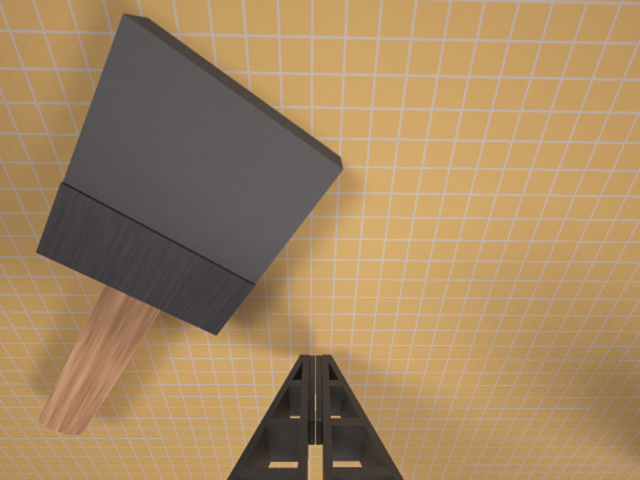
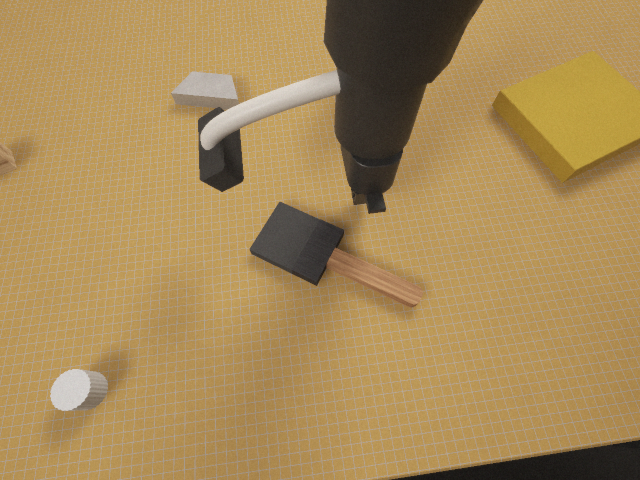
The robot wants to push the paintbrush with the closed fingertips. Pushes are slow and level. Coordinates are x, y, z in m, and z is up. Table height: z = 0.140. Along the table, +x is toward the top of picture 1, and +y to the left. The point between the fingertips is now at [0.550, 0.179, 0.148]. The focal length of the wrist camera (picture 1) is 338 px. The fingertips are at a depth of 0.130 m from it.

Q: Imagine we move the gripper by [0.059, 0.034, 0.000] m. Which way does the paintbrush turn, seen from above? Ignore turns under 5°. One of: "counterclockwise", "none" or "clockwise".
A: counterclockwise

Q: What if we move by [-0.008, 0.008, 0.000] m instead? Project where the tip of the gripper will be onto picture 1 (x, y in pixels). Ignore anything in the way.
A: [295, 381]

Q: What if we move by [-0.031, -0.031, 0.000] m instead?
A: [387, 416]
